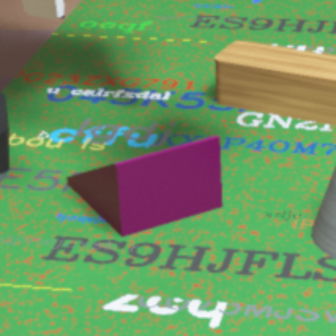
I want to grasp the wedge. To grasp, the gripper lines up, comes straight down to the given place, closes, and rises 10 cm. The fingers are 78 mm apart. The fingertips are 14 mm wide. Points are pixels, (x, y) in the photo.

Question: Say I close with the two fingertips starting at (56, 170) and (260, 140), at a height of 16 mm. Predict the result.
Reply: It's held firmly, and lifts cleanly.
